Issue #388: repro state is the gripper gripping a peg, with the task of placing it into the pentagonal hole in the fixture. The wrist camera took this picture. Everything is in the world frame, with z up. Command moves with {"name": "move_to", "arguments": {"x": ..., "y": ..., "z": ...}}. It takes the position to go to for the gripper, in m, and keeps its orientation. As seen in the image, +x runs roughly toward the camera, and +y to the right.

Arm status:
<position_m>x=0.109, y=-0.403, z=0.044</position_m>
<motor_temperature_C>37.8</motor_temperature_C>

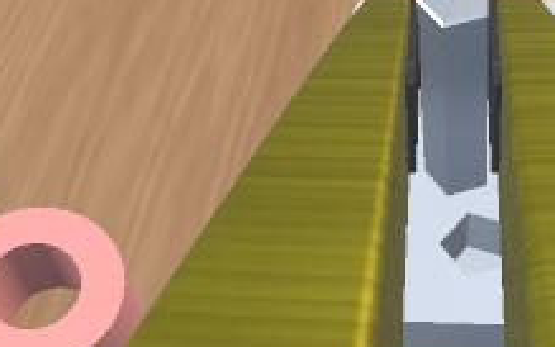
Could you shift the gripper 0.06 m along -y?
{"name": "move_to", "arguments": {"x": 0.109, "y": -0.463, "z": 0.044}}

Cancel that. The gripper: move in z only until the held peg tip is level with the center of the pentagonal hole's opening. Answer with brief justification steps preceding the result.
Now at x=0.109, y=-0.403, z=0.044
Move by x=0.000, y=0.000, z=-0.004
x: 0.109 + 0.000 = 0.109
y: -0.403 + 0.000 = -0.403
z: 0.044 - 0.004 = 0.040
So: {"name": "move_to", "arguments": {"x": 0.109, "y": -0.403, "z": 0.040}}
